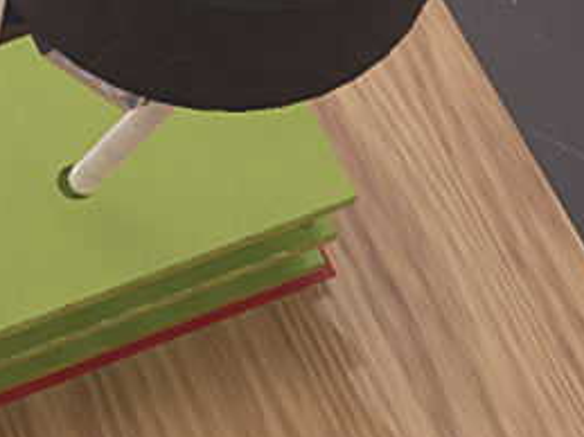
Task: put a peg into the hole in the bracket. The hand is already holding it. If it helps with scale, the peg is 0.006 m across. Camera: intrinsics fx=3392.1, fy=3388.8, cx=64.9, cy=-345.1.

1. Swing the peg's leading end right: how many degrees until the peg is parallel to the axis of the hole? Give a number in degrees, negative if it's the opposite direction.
8
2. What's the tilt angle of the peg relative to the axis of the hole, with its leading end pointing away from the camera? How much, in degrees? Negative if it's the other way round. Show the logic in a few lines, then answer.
Leading end at x=84, y=179
50 mm back along its center line: x=146, y=116
If it were straight, that would be at x=123, y=66
The difference has a component of 37.0 px closer to the camera
At about 4.86 px/mm, that's 37.0 / 4.86 = 7.6 mm
Its back end leans asin(7.6 / 50) = 9° that way, so its leading end points farther from the camera
=> 9
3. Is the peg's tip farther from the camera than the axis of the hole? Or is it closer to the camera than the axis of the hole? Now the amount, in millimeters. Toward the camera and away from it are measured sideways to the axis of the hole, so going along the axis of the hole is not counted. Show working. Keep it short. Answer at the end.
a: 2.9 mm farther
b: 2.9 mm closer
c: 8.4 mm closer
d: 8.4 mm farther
Leading end at x=84, y=179, hole at x=75, y=182
Gap along the axis ≈ 8.4 mm
Pushed straight in, it lands at x=78, y=197
Its miss has a component of 13.4 px closer to the camera
Scale that way ≈ 4.59 px/mm
Offset = 13.4 / 4.59 = 2.9 mm
=> b
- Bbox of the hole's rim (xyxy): [56, 164, 94, 199]
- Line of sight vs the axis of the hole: 26°
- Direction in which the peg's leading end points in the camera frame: [-0.22, 0.37, 0.90]
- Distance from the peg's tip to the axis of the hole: 3.2 mm
